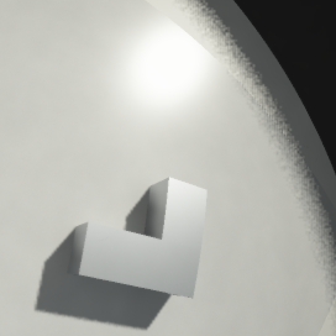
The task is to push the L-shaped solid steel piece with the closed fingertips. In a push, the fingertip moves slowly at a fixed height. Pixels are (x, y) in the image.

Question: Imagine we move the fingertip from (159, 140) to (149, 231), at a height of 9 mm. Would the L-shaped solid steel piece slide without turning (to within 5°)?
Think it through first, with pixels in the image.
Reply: In the image, it goes mostly down.
The center of mass is at (149, 246).
The push's line passes through the center of mass.
Pushing down, through the center of mass, slides it with almost no turn.
Answer: Yes.
